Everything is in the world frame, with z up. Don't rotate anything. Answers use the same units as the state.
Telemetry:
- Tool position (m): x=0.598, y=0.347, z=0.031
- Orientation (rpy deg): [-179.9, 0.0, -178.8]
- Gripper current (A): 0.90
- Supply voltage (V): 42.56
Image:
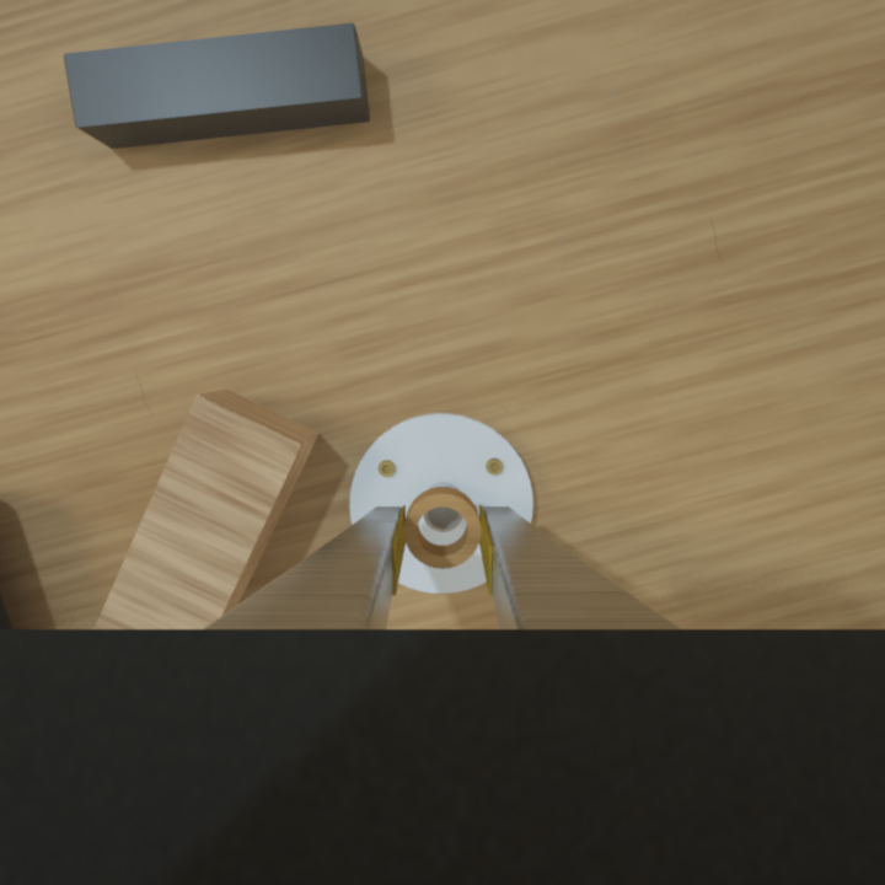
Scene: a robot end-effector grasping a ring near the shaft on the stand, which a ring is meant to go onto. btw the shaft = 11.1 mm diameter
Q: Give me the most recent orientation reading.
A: [-179.9, 0.0, -178.8]
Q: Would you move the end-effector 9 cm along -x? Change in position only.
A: x=-0.090, y=0.000, z=0.000
